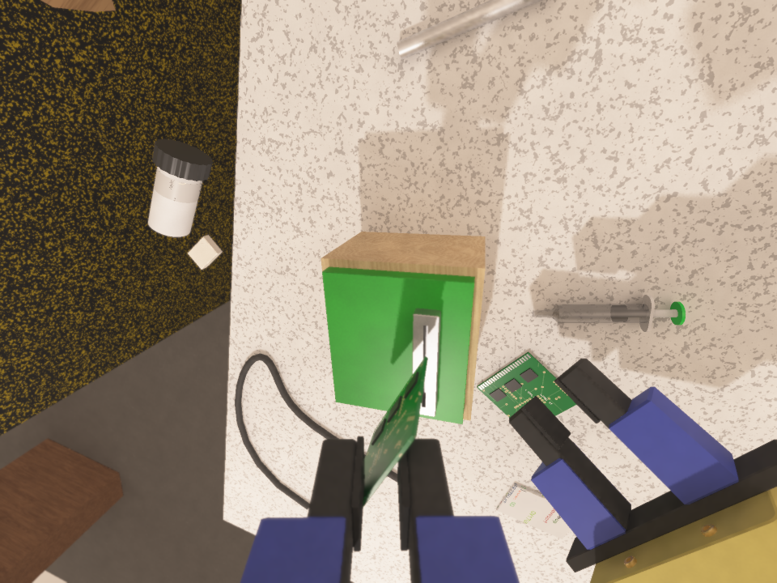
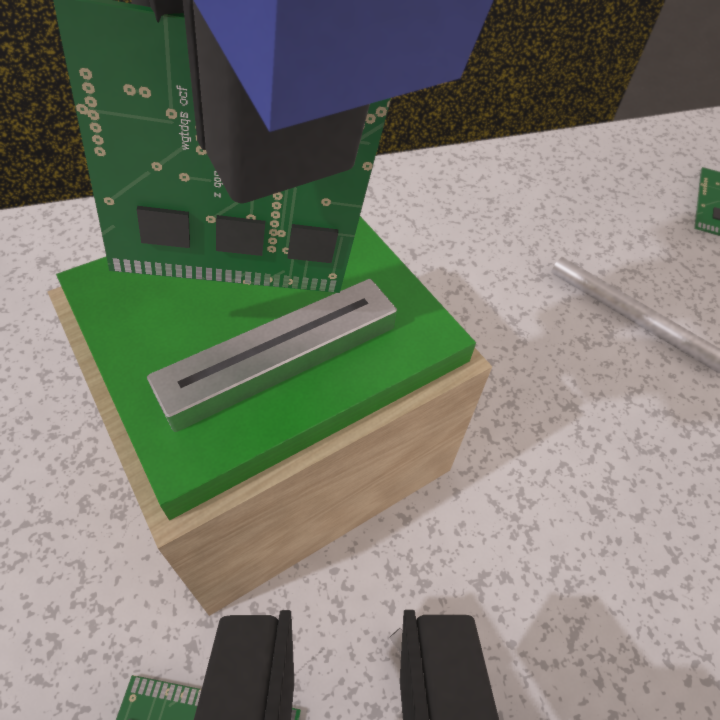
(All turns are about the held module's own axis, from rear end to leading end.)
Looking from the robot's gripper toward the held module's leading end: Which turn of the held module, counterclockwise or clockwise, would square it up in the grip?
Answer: Counterclockwise

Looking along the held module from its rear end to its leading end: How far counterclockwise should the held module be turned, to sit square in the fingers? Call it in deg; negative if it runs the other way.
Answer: +29

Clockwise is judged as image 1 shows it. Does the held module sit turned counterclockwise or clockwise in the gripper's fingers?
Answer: Clockwise

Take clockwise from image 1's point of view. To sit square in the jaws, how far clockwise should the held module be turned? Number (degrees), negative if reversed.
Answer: -29
